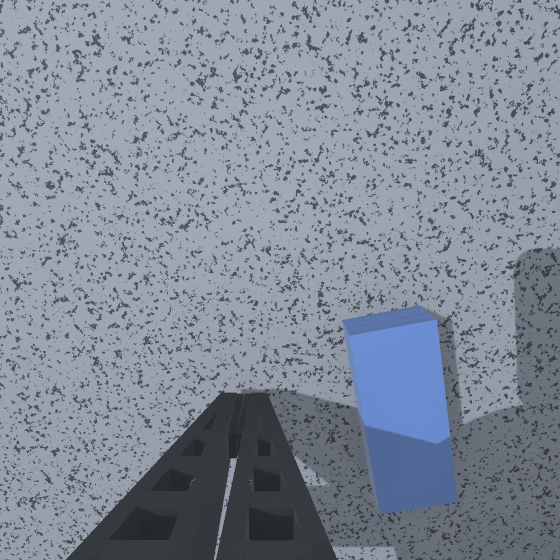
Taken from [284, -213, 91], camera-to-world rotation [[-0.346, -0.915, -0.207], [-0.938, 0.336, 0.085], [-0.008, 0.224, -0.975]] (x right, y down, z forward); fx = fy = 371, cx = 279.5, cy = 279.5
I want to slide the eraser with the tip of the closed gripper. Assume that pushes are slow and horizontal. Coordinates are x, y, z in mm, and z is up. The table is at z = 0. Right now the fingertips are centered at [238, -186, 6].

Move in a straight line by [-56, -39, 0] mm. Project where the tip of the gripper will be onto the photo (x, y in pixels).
[446, 530]

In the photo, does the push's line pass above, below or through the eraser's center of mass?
Below it

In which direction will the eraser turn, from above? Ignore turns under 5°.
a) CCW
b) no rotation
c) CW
a
